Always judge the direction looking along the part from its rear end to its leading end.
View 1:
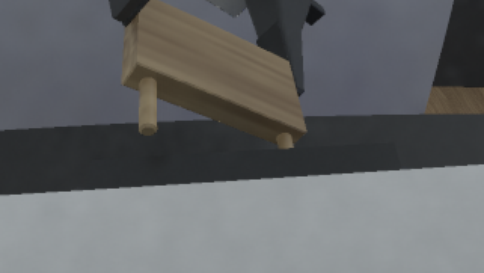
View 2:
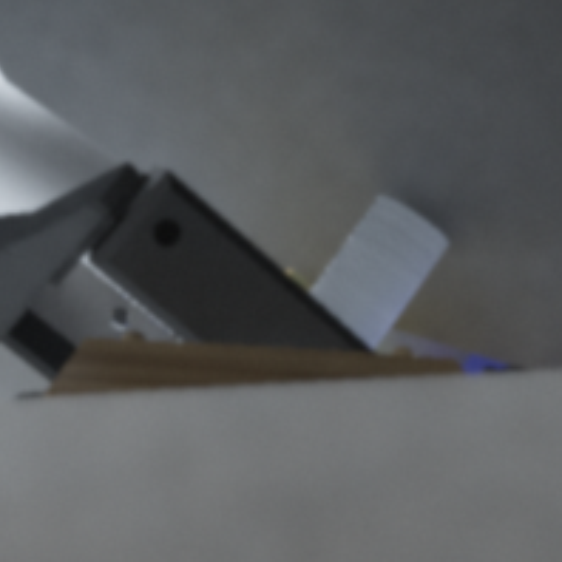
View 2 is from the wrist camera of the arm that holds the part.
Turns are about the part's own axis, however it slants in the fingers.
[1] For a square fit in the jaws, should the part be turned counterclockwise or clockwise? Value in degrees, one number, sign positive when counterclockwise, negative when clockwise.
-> 6.6

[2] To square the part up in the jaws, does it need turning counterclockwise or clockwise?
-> counterclockwise
